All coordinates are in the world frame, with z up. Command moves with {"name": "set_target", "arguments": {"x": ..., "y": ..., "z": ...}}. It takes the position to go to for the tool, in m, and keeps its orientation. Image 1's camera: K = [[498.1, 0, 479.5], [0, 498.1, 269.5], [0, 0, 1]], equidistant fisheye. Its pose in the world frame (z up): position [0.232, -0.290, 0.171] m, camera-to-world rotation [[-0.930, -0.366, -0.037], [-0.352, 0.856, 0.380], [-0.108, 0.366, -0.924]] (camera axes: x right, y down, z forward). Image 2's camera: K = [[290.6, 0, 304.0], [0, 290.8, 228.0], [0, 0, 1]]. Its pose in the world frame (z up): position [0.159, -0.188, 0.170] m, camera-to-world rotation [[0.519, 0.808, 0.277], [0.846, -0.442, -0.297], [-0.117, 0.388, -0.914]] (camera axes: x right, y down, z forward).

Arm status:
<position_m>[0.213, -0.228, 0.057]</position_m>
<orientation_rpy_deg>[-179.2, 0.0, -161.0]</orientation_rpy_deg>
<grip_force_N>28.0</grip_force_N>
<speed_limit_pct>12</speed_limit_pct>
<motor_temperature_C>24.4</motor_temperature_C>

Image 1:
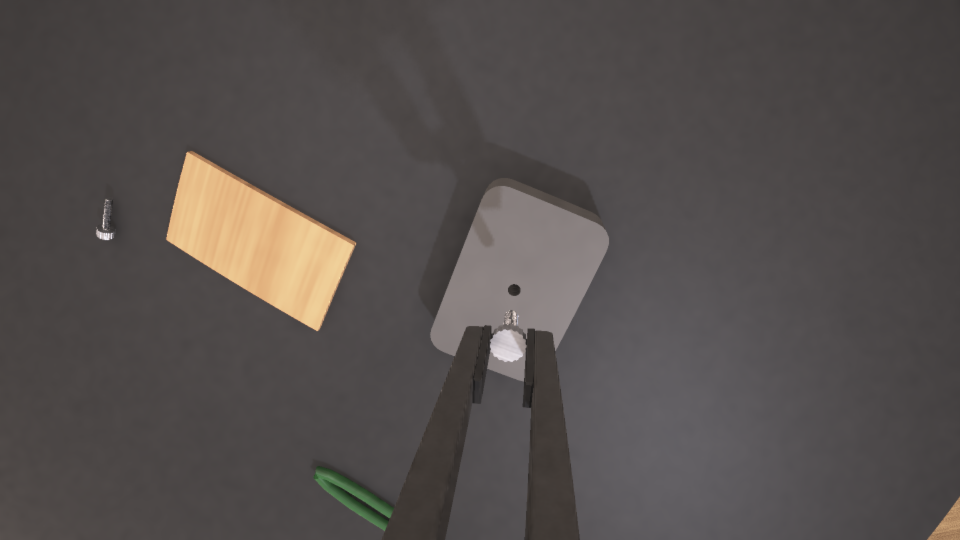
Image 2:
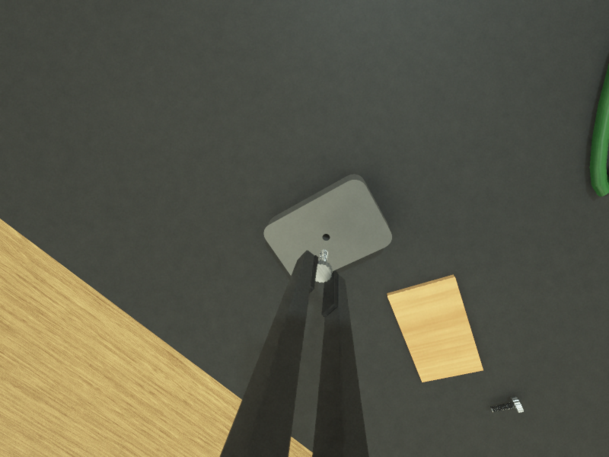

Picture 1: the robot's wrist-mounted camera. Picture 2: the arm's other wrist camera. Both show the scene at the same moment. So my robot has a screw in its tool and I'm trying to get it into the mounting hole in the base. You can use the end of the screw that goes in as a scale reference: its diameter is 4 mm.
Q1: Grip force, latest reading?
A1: 28.0 N
